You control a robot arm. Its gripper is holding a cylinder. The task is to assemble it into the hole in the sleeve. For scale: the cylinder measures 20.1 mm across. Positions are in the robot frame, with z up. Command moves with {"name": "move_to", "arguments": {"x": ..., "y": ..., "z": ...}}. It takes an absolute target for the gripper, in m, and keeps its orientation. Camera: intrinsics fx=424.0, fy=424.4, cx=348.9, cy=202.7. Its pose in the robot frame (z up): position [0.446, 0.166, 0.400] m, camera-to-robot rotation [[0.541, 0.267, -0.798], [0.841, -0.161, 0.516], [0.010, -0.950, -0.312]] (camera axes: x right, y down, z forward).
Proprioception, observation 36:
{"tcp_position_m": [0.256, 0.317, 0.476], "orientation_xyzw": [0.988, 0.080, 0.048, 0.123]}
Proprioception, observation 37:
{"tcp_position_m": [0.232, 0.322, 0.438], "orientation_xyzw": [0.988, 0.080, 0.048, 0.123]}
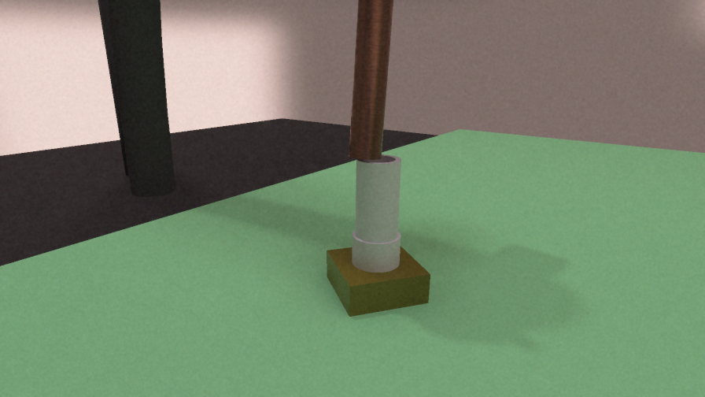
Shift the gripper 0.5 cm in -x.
{"name": "move_to", "arguments": {"x": 0.227, "y": 0.322, "z": 0.438}}
